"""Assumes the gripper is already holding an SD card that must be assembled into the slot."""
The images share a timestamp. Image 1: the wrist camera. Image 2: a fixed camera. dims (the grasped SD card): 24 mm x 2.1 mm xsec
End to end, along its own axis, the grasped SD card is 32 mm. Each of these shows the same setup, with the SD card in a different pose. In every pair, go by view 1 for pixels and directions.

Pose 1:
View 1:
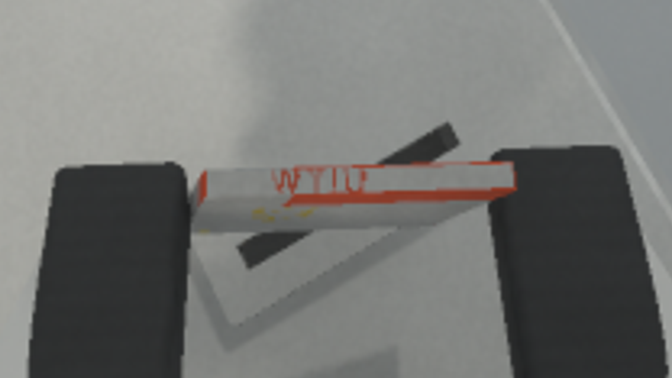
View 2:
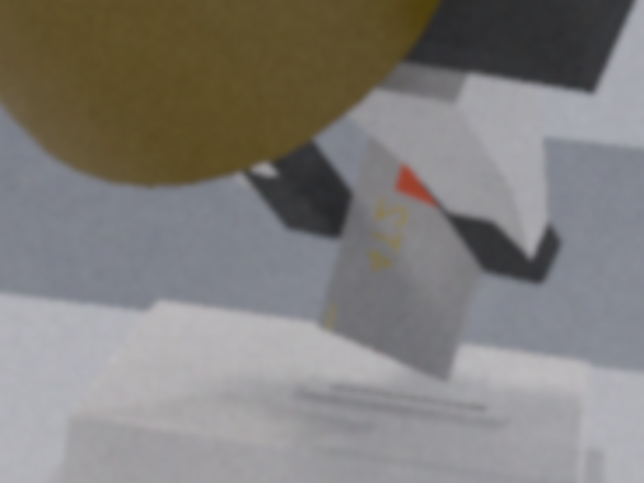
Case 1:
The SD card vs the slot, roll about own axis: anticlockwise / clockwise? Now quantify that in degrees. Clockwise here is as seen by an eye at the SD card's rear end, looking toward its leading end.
Clockwise, 26.3 deg
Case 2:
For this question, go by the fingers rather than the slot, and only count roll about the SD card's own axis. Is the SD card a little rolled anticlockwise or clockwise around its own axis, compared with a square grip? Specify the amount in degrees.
Anticlockwise, 0.3 deg
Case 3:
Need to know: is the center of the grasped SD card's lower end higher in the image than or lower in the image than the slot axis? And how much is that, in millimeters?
Lower, 2.4 mm
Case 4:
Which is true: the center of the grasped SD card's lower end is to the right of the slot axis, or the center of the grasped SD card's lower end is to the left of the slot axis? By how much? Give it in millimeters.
Left, 4.4 mm
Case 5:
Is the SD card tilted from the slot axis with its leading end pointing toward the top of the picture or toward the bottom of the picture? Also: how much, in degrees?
Down, 3.7 deg
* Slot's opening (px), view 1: (350, 194)
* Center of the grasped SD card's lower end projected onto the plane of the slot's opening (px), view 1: (306, 220)

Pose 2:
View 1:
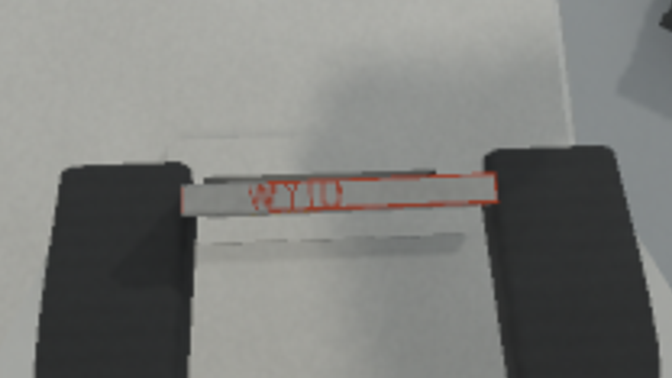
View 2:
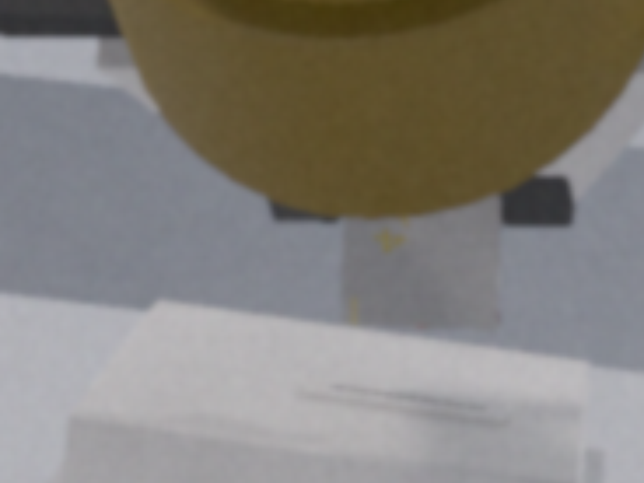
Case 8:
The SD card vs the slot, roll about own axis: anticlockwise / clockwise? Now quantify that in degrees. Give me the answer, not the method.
0.0 deg
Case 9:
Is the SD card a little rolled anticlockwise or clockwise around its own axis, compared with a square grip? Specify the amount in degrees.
0.0 deg
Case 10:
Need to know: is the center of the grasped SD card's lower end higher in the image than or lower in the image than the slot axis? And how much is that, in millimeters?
Lower, 2.3 mm
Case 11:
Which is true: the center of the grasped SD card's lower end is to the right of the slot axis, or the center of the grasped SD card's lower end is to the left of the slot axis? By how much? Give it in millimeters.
Right, 0.4 mm
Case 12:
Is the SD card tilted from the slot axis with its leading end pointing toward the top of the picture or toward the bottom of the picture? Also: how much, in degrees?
Up, 3.4 deg
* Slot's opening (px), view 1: (321, 186)
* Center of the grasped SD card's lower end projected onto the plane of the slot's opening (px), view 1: (325, 210)

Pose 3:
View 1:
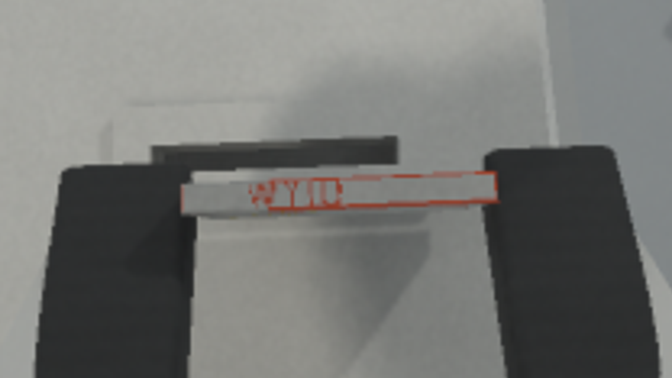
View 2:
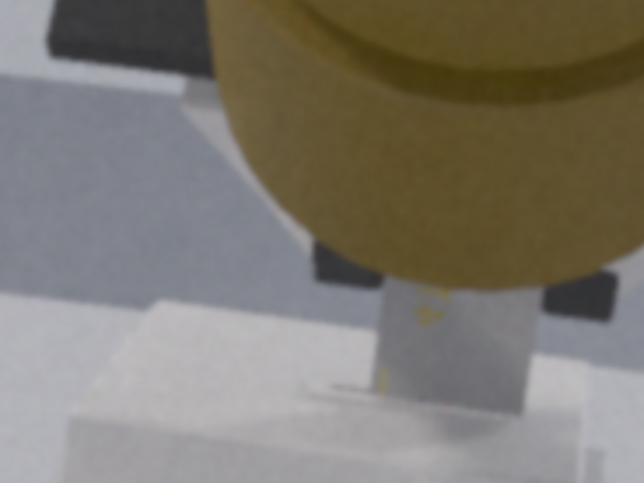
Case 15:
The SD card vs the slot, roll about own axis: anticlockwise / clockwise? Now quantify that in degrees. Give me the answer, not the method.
0.0 deg
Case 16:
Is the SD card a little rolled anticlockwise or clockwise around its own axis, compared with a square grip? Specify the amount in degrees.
0.0 deg
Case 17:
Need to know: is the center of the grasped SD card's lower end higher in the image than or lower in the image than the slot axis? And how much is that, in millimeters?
Lower, 4.4 mm
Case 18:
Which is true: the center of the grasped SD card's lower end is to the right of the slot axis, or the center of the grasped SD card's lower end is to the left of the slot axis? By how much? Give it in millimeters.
Right, 6.3 mm
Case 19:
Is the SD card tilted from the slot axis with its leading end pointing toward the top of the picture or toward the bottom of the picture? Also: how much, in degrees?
0.0 deg
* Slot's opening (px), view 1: (274, 154)
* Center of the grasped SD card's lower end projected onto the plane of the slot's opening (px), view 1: (338, 203)

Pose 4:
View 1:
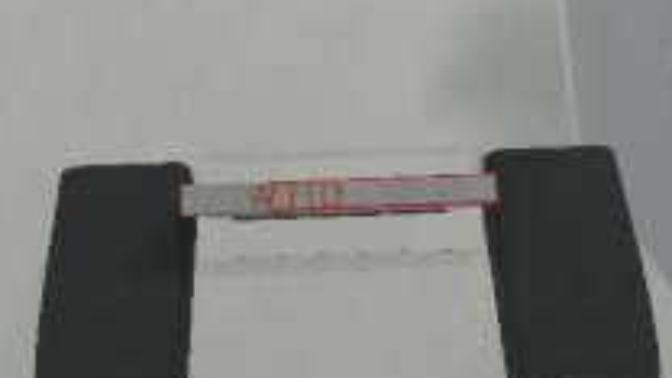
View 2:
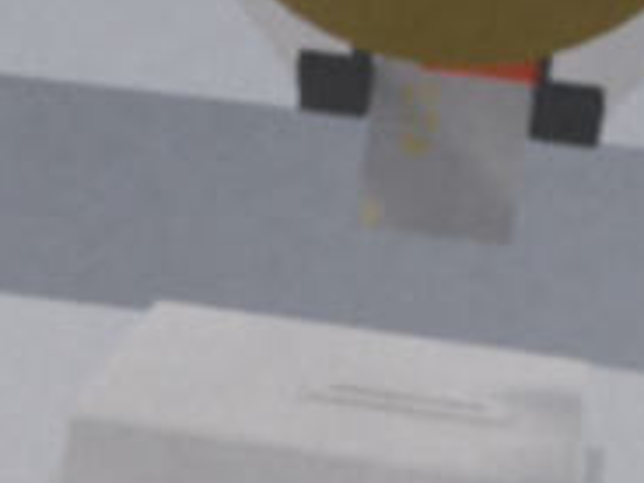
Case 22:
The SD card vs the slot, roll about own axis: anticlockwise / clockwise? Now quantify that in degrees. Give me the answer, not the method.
0.0 deg
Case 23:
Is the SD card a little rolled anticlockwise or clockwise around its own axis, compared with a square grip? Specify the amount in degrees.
0.0 deg
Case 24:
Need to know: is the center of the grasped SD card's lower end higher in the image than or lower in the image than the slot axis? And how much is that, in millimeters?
0.0 mm
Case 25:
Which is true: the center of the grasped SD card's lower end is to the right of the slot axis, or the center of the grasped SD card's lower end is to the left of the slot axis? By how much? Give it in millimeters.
0.0 mm
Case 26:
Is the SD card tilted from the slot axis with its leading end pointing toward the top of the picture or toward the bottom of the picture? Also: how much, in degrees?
0.0 deg
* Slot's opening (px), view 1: (339, 204)
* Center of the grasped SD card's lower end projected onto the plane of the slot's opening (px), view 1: (339, 204)
